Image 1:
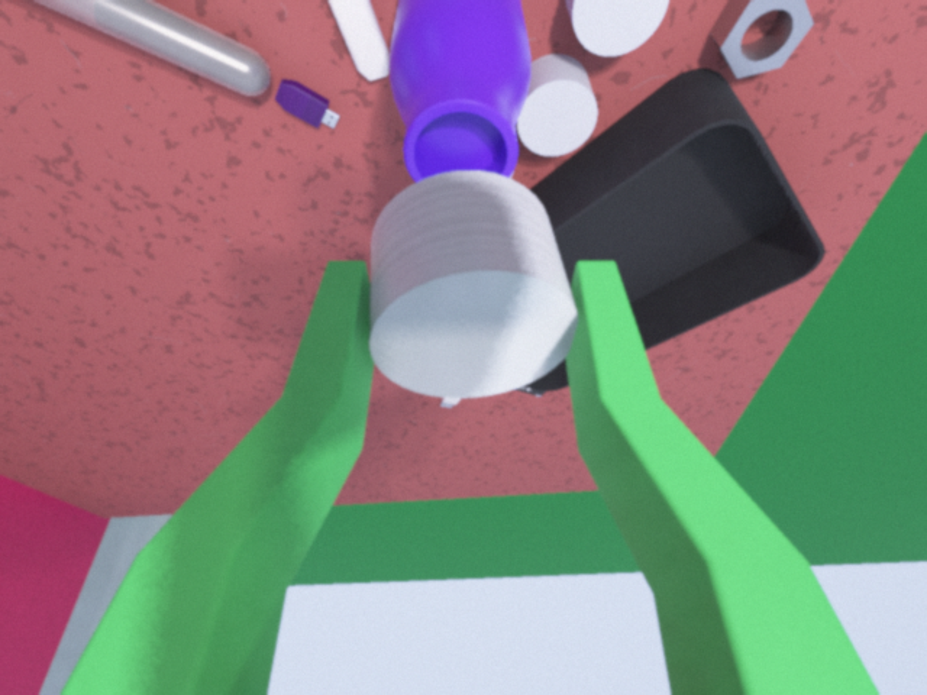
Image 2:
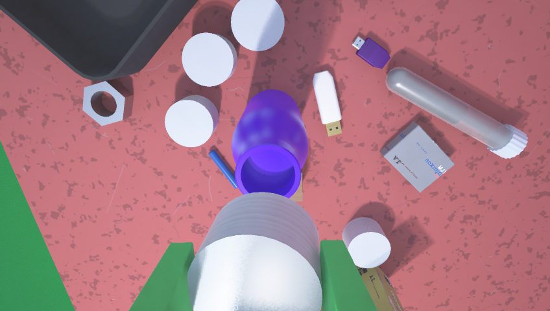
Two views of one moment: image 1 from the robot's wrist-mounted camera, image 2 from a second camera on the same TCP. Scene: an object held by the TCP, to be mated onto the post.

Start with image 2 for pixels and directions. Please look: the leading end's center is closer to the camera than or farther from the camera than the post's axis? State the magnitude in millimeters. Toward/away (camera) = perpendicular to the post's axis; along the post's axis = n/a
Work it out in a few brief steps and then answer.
Image 2: leading end at (264, 240), post at (267, 175)
Image 1: leading end at (461, 247), post at (460, 157)
Let g be the gap along the axis, d the offset away from image 2's camera, and s the offset to the right in image 2
s ≈ 0.5 mm
In image 2 it looks 22.6 mm out along the axis: 0.38 g + 0.92 d = 22.6
In image 1 it looks 17.9 mm out along the axis: 0.54 g - 0.84 d - 0.06 s = 17.9
Solving: g = 43.5 mm, d = 6.6 mm
Answer: 6.6 mm farther

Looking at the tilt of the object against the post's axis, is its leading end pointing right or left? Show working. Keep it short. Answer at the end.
Leading end at (264, 240)
20 mm back along its center line: (256, 280)
If it were straight, that would be at (262, 280)
The difference has a component of 6.3 px left
At about 3.45 px/mm, that's 6.3 / 3.45 = 1.8 mm
Its tail end leans asin(1.8 / 20) = 5° that way, so its leading end points right
Answer: Right
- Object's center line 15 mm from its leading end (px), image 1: (469, 300)
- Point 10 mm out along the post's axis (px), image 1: (460, 179)
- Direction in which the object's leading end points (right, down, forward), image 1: [-0.10, -0.81, 0.58]
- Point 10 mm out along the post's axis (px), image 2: (267, 184)
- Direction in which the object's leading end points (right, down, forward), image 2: [0.11, -0.32, 0.94]
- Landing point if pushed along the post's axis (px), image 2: (268, 188)
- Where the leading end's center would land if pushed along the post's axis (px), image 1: (460, 134)
